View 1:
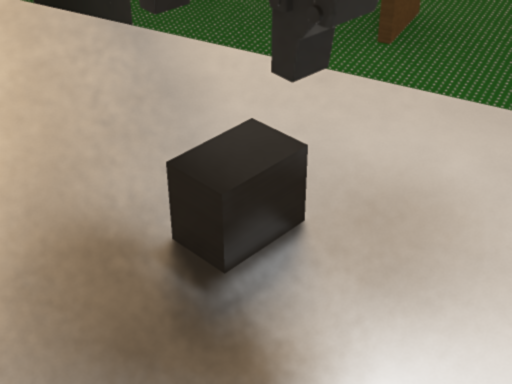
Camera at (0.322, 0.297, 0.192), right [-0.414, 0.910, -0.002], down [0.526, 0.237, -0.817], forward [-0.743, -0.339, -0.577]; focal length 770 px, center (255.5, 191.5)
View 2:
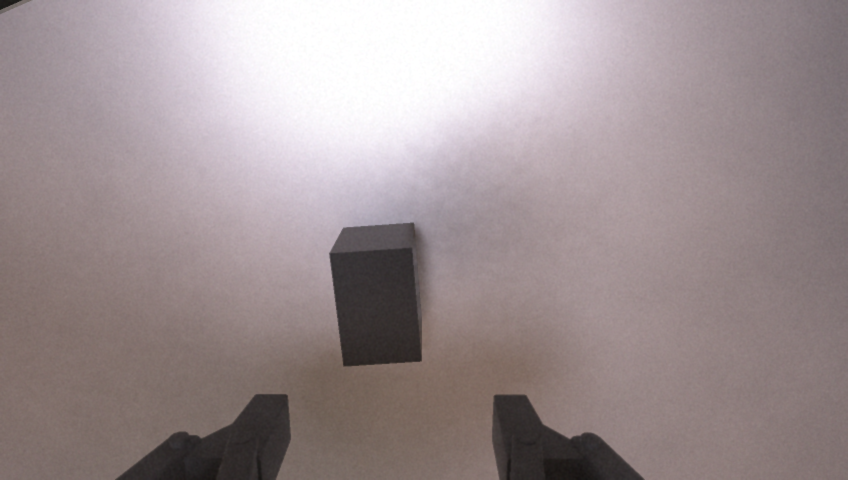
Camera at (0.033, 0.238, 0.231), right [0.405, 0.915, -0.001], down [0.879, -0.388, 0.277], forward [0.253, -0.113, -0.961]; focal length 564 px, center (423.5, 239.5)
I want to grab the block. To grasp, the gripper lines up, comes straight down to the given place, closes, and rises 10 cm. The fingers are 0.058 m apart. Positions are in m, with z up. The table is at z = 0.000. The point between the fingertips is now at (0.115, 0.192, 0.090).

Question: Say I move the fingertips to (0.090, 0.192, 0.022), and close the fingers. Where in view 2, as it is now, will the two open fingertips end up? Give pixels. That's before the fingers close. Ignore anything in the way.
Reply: (301, 266) and (449, 266)

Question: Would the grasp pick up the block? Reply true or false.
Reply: true
